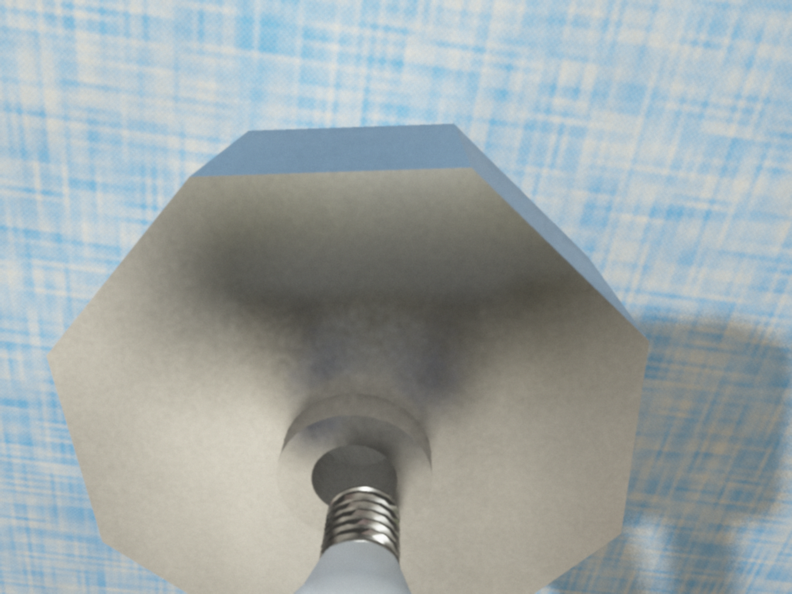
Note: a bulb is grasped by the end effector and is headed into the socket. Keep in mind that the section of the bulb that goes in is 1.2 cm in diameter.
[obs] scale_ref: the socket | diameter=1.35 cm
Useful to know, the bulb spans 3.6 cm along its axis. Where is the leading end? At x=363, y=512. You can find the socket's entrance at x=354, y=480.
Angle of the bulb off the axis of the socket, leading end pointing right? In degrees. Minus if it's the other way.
0
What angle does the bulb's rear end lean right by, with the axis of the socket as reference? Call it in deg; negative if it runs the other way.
0
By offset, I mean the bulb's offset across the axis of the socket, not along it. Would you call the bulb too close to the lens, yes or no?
No
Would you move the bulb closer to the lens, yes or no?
Yes
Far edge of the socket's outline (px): x=351, y=513
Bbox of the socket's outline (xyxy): [311, 445, 397, 513]
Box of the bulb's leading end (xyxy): [328, 484, 399, 539]
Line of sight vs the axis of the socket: 40°
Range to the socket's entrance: 10.4 cm
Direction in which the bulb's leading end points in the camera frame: [0.02, -0.42, 0.91]
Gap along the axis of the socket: 0.000 m
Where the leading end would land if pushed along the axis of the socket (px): x=363, y=512
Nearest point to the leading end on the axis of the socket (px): x=354, y=481
